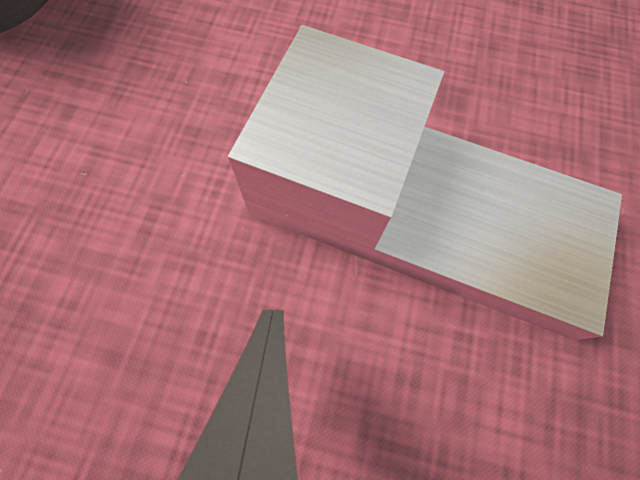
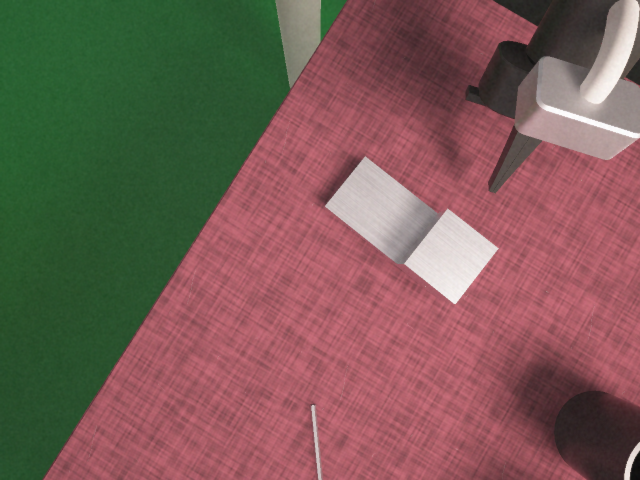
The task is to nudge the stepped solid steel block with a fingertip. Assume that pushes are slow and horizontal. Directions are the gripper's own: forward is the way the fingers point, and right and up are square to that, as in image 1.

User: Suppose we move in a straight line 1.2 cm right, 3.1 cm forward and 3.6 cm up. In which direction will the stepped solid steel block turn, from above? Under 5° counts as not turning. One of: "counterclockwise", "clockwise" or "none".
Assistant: clockwise

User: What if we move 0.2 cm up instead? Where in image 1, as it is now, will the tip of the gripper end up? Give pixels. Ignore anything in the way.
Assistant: (273, 321)

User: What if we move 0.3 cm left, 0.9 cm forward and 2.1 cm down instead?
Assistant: (268, 365)

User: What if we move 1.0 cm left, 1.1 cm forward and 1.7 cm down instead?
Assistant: (245, 351)

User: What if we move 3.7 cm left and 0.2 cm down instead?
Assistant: (142, 331)

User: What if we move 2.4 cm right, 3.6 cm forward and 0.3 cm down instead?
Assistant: (348, 281)
